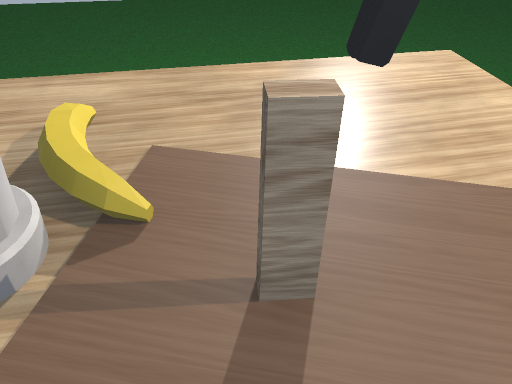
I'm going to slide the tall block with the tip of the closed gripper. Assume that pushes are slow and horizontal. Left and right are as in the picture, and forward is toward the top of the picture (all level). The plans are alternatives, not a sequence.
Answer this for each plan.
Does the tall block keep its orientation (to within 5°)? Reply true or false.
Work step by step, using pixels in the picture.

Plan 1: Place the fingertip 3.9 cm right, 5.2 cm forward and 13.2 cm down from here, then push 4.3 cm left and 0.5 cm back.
Center of mass: (292, 204)
Path: (378, 274) to (296, 280)
The line of the push goes through the center of mass.
That leaves almost no lever to turn it.
Answer: true

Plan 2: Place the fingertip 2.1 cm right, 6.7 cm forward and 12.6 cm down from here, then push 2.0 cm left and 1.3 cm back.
Center of mass: (292, 204)
Path: (341, 245) to (306, 262)
The line of the push goes through the center of mass.
That leaves almost no lever to turn it.
Answer: true

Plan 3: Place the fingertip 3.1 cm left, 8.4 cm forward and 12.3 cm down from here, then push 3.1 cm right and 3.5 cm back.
Center of mass: (292, 204)
Path: (244, 218) to (305, 263)
Looking along the push, its line passes 0.9 cm left of the center of mass.
Pushing on the left turns it clockwise.
Answer: false

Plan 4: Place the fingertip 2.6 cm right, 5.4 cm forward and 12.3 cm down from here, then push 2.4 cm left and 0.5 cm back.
Center of mass: (292, 204)
Path: (355, 258) to (308, 264)
The line of the push goes through the center of mass.
That leaves almost no lever to turn it.
Answer: true

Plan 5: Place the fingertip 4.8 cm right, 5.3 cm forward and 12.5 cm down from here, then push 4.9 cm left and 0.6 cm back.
Center of mass: (292, 204)
Path: (397, 263) to (301, 270)
The line of the push goes through the center of mass.
That leaves almost no lever to turn it.
Answer: true
